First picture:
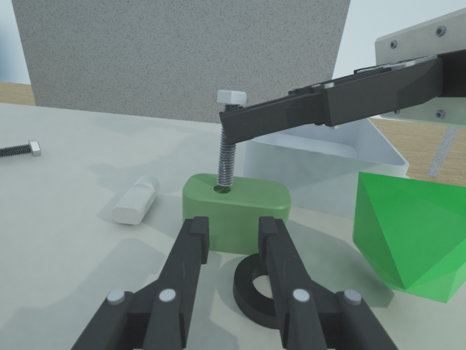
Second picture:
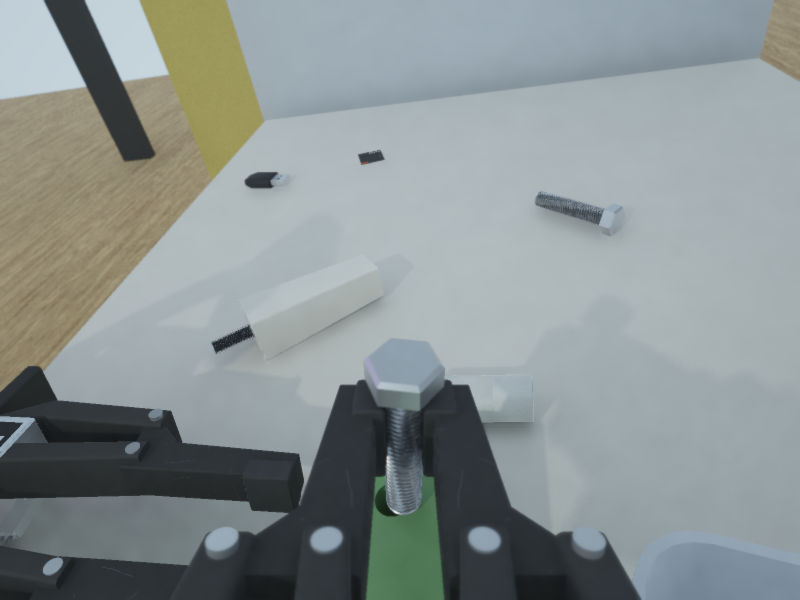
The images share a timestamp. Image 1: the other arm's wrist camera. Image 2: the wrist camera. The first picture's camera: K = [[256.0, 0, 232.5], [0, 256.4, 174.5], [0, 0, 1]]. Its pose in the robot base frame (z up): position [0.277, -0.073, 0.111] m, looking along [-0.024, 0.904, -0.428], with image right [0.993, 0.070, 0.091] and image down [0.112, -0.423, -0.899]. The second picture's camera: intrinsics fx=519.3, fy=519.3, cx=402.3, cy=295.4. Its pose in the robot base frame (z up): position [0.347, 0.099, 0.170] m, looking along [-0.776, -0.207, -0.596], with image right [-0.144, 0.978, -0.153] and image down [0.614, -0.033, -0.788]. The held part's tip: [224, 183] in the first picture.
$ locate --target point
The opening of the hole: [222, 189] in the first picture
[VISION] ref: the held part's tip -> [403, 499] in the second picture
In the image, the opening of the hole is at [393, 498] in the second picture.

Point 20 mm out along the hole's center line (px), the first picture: [224, 158]
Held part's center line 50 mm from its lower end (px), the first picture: [232, 99]
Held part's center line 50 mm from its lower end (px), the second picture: [403, 375]
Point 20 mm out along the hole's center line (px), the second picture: [380, 456]
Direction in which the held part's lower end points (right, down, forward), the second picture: [0.00, 0.79, 0.61]
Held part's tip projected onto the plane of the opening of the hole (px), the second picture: [404, 503]
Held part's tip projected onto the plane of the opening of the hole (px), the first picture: [224, 186]
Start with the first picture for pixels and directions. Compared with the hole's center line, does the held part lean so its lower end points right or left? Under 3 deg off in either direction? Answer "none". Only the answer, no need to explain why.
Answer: none
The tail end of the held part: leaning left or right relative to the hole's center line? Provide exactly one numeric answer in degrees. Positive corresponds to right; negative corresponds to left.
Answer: 0
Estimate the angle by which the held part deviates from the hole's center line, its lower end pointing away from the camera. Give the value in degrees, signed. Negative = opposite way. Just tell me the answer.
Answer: -9
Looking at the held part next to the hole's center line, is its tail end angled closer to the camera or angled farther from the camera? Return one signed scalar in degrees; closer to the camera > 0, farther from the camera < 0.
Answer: -9
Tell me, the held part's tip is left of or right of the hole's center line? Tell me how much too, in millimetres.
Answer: Right, 1 mm
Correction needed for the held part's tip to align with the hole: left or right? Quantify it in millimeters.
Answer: Left, 1 mm
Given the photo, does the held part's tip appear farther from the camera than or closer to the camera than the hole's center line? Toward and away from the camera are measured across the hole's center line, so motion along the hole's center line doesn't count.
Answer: Farther
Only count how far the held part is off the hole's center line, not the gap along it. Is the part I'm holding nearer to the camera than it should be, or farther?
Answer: It's farther than it should be.
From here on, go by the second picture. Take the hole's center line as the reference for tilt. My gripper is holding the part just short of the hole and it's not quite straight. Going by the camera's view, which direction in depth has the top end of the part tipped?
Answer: Toward the camera
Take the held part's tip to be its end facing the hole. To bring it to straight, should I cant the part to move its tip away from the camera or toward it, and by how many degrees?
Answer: Tip toward the camera, 3°
